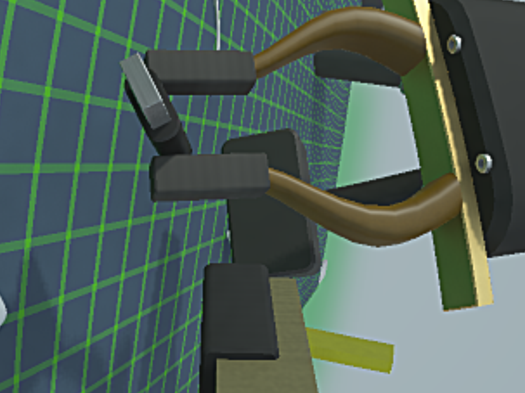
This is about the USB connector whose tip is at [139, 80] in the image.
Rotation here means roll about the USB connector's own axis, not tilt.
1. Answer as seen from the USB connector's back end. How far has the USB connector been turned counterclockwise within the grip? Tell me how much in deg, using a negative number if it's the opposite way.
-21
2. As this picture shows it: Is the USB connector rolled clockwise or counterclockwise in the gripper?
Counterclockwise
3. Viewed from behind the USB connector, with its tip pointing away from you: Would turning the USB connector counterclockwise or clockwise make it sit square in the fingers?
Counterclockwise
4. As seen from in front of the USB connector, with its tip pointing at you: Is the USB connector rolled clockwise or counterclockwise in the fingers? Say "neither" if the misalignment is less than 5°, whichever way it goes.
Counterclockwise
